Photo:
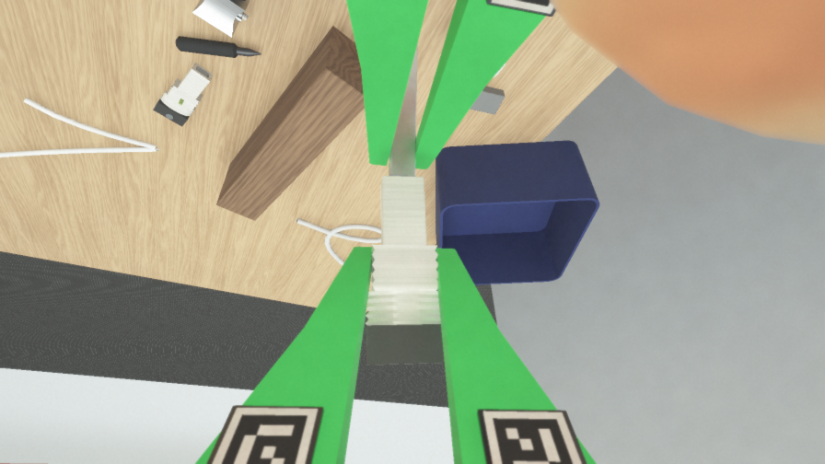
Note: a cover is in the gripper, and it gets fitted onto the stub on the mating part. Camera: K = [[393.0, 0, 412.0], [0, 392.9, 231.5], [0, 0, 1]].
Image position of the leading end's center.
[401, 182]
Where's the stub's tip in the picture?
[401, 177]
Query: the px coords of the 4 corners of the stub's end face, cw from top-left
[389, 173], [415, 176], [413, 180], [388, 177]
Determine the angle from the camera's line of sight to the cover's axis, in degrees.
64
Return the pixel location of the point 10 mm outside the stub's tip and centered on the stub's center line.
[401, 204]
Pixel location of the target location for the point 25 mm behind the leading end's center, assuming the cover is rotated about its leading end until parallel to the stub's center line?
[400, 252]
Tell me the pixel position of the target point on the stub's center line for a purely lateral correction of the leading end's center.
[401, 182]
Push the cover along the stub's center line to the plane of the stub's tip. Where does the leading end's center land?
[402, 176]
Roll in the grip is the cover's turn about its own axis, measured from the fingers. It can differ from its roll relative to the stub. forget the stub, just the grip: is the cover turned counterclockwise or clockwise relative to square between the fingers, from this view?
clockwise
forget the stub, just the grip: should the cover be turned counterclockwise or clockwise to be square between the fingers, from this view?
counterclockwise
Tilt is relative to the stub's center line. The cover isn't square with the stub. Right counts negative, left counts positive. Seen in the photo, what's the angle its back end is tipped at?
-3°
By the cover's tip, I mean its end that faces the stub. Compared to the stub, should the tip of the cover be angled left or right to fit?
Right.
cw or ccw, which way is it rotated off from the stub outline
ccw
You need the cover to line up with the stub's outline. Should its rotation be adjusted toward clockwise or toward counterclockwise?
It should be adjusted toward clockwise.
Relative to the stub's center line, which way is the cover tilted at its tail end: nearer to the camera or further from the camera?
nearer
